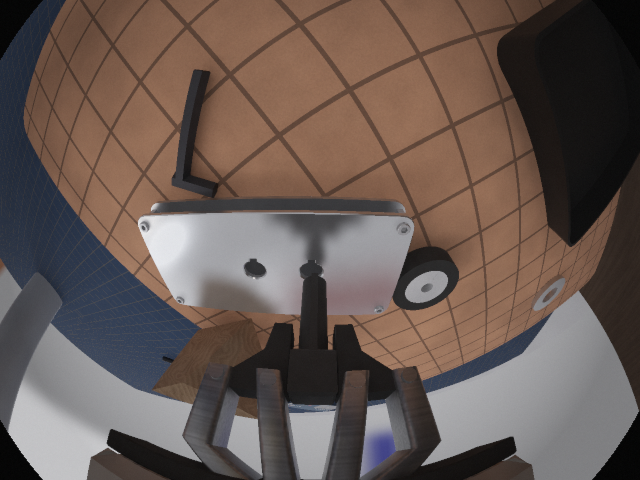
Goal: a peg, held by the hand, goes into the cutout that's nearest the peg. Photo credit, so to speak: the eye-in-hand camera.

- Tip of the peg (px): (314, 283)
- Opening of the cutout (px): (311, 272)
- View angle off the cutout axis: 44 deg
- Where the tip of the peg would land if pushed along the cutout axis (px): (314, 271)
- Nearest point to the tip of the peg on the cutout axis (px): (310, 284)
